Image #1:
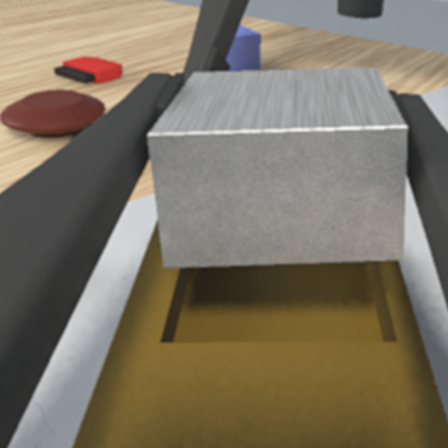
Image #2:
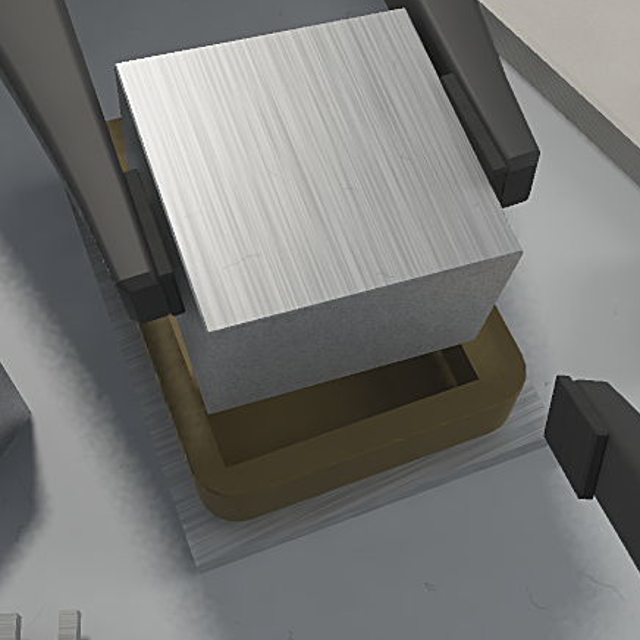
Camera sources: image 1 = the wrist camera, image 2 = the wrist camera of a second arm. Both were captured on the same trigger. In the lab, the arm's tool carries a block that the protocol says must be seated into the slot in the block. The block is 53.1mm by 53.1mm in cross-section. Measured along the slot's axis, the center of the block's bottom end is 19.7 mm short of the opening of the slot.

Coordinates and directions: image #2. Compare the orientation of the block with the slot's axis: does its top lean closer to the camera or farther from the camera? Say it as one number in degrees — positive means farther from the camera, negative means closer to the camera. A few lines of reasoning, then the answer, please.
If it were straight, the block would be seen about 34° from end-on
It's seen about 32° from end-on
Its top leans 34 - 32 = 2° closer to the camera, so its leading end points farther from the camera
Final answer: -2
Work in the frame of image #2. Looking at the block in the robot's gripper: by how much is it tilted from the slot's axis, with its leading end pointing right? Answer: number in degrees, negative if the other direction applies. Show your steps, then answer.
Leading end at (299, 258)
30 mm back along its center line: (314, 161)
If it were straight, that would be at (299, 155)
The difference has a component of 15.4 px right
At about 6.03 px/mm, that's 15.4 / 6.03 = 2.6 mm
Its top leans asin(2.6 / 30) = 5° that way, so its leading end points left
Final answer: -5
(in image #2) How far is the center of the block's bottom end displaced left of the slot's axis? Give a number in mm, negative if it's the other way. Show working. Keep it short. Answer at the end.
Leading end at (299, 258), slot at (306, 312)
Gap along the axis ≈ 19.7 mm
Pushed straight in, it lands at (299, 310)
Its miss has a component of 7.1 px left
Scale that way ≈ 4.67 px/mm
Offset = 7.1 / 4.67 = 1.5 mm
Final answer: 1.5
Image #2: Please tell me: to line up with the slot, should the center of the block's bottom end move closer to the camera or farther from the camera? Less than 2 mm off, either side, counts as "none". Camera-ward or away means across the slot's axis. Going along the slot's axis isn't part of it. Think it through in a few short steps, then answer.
Image #2: leading end at (299, 258), slot at (306, 312)
Image #1: leading end at (287, 210), slot at (280, 270)
Let g be the gap along the axis, d the offset away from image #2's camera, and s the offset to the right in image #2
s ≈ -1.5 mm
In image #2 it looks 10.4 mm out along the axis: 0.51 g + 0.86 d + 0.01 s = 10.4
In image #1 it looks 15.4 mm out along the axis: 0.81 g - 0.55 d + 0.21 s = 15.4
Solving: g = 19.7 mm, d = 0.4 mm
Final answer: none
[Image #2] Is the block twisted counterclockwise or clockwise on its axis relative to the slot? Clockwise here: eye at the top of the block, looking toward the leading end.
clockwise
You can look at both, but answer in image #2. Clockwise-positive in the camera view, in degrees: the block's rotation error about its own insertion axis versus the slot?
2°
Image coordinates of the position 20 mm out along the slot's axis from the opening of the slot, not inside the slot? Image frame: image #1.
(282, 207)
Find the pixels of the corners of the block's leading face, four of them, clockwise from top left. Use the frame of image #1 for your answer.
(202, 173), (376, 167), (403, 260), (163, 269)
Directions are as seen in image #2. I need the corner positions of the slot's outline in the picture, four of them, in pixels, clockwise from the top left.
(142, 248), (375, 177), (479, 379), (225, 468)
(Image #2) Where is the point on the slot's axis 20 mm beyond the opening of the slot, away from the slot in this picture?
(306, 258)
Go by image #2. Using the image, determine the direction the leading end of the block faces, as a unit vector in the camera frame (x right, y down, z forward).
[-0.10, 0.37, 0.92]
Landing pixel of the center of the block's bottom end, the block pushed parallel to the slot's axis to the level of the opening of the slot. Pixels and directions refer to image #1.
(285, 272)
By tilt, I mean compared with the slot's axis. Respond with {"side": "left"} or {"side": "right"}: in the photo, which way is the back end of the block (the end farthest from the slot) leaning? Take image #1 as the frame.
{"side": "left"}
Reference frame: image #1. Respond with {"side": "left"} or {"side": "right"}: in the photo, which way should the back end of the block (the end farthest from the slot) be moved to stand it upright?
{"side": "right"}
